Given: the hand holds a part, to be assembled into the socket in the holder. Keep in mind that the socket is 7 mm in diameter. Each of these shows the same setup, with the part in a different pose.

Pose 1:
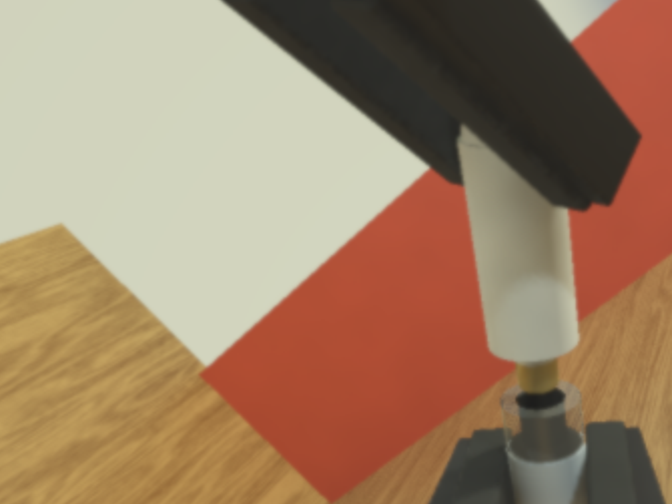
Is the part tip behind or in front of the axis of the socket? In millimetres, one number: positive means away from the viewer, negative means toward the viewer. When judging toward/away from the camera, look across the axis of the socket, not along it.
0.0
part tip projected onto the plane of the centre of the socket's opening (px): (540, 397)

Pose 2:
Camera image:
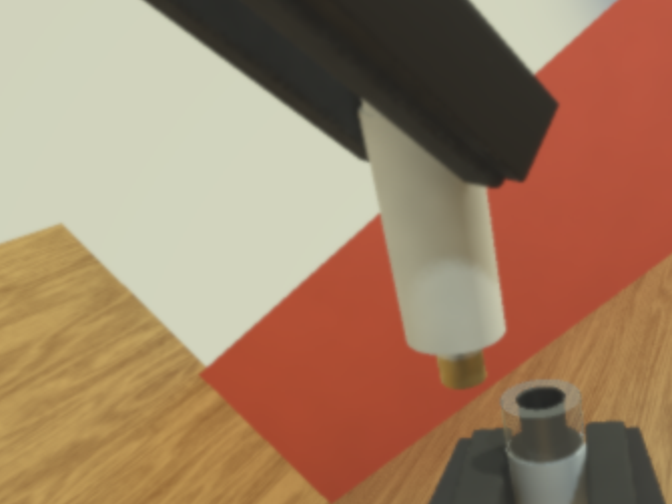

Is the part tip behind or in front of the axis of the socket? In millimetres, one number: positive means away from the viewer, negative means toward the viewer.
-6.6
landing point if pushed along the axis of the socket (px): (472, 428)

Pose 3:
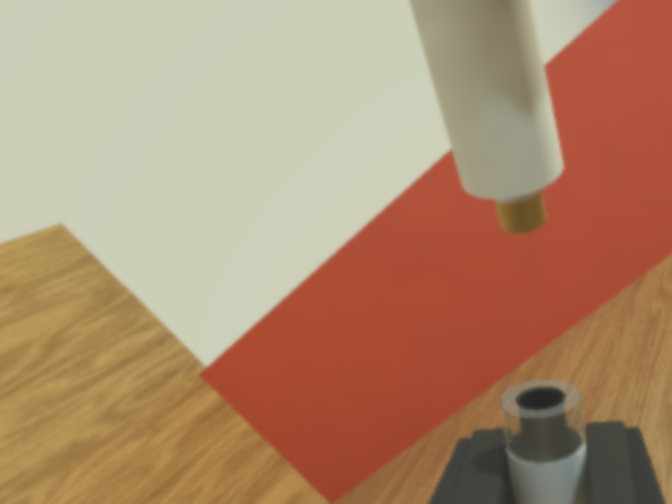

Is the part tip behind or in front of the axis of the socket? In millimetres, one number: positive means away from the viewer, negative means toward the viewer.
-1.7
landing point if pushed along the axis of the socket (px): (545, 402)

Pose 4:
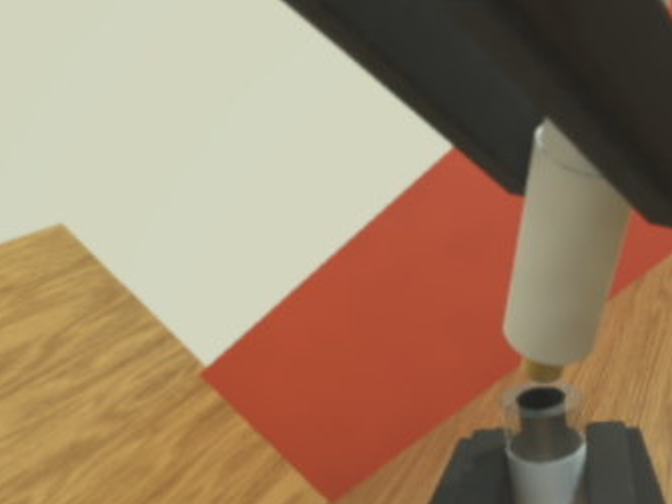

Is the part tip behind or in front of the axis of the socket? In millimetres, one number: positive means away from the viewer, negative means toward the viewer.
-1.1
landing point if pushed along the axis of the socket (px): (545, 400)

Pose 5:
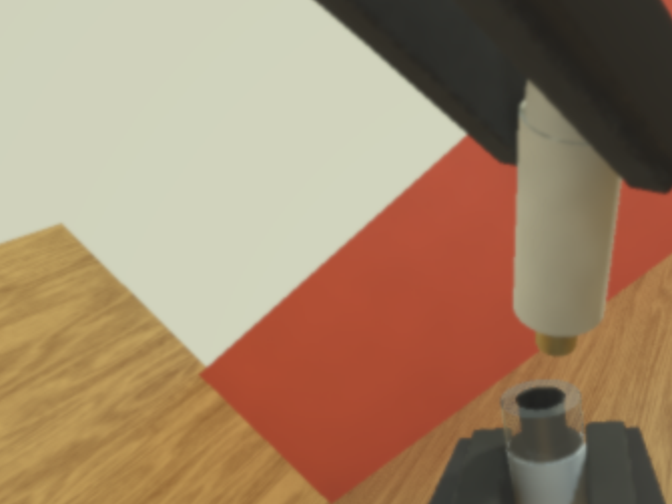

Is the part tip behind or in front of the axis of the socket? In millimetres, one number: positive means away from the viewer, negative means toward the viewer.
3.1
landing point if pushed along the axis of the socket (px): (560, 386)
